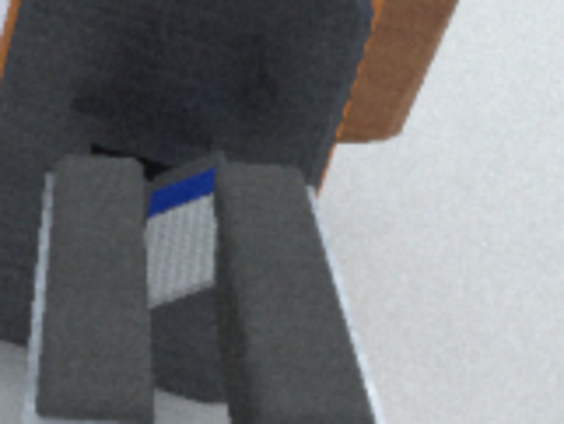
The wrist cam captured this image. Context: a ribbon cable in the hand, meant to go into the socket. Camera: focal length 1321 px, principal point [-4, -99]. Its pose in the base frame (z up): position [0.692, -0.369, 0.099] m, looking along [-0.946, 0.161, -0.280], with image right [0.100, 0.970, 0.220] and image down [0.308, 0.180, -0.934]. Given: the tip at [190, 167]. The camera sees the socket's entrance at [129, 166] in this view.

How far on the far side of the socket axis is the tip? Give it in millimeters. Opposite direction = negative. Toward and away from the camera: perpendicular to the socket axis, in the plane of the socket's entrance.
-1

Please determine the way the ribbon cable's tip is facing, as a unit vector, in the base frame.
[-0.95, 0.31, -0.01]

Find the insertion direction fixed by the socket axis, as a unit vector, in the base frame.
[-0.96, 0.29, 0.00]

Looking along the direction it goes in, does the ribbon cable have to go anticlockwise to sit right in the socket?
No

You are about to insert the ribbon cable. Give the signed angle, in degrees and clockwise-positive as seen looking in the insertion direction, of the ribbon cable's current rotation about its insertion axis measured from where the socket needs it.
-41°

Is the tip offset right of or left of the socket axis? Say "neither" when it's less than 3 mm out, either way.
Right

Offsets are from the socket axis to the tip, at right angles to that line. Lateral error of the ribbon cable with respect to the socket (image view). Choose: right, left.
Right

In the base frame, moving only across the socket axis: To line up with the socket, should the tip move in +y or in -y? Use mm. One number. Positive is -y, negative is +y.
6

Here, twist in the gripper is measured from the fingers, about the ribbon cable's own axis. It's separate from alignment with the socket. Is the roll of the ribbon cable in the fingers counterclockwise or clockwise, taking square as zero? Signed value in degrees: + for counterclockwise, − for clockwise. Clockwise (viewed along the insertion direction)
29

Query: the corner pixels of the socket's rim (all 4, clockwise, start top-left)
[91, 144], [173, 168], [168, 188], [86, 164]

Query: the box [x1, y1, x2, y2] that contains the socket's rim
[86, 144, 173, 188]

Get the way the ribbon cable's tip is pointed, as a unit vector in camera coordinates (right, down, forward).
[0.20, -0.23, 0.95]

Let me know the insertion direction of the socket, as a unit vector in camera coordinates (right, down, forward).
[0.19, -0.24, 0.95]

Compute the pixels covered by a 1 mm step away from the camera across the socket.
8.1

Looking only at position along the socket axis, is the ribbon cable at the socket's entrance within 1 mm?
Yes

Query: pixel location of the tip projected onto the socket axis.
[129, 167]

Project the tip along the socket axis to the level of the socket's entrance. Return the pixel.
[191, 166]
